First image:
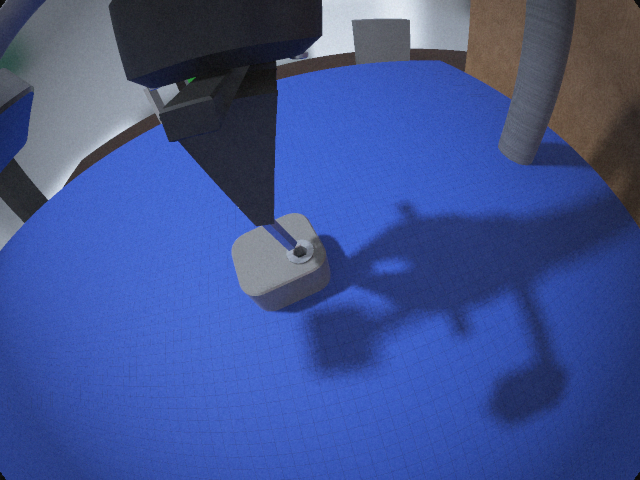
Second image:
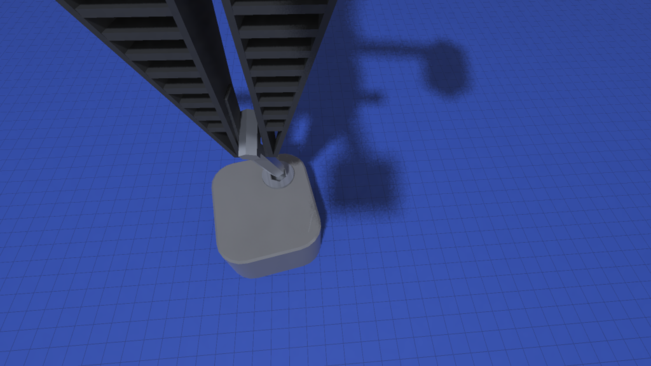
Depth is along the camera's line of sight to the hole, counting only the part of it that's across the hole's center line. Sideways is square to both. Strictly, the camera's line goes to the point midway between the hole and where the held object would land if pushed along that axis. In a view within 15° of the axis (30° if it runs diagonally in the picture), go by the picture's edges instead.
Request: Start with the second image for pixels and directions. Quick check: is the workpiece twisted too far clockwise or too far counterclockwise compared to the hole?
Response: clockwise
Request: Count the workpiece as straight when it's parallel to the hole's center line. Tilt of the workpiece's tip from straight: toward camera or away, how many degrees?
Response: Away, 18.2°
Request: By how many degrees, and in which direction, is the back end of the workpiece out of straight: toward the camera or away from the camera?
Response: 18.2°, toward the camera
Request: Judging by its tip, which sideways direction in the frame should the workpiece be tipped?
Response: Left
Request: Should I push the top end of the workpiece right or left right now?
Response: Right
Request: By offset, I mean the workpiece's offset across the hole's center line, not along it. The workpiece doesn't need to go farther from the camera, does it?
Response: Yes, it does.
